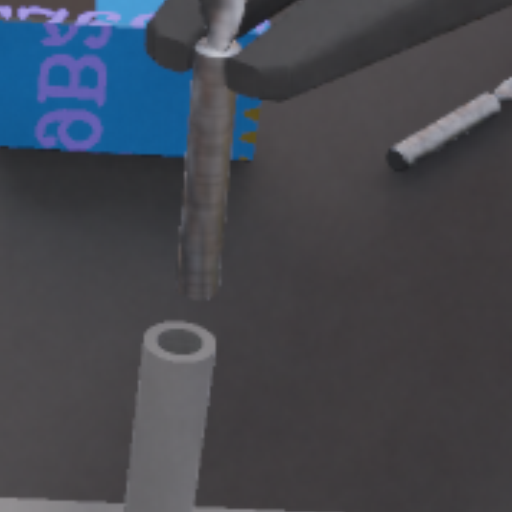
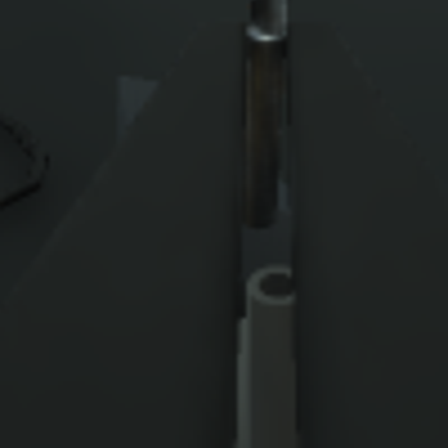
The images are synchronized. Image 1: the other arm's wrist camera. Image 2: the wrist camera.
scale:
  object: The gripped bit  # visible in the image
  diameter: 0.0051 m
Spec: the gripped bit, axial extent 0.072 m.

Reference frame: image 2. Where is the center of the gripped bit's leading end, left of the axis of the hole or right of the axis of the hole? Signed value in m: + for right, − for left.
-0.0029

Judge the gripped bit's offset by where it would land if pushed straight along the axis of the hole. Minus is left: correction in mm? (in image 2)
2.9 mm

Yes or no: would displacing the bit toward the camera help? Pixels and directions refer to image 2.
Yes

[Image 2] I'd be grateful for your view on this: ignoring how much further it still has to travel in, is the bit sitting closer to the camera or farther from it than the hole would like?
farther
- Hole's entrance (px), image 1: [179, 341]
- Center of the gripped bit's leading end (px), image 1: [196, 291]
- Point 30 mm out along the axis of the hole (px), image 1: [206, 129]
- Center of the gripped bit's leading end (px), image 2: [257, 221]
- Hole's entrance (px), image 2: [278, 285]
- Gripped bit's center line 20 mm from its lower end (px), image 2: [263, 107]
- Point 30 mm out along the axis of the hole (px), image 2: [278, 118]
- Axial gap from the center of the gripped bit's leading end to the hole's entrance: 0.0101 m
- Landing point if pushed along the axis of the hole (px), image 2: [258, 273]
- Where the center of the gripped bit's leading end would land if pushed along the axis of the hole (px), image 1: [187, 360]

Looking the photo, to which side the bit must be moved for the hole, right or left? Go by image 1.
Left

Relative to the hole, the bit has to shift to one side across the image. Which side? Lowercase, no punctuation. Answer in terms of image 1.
left
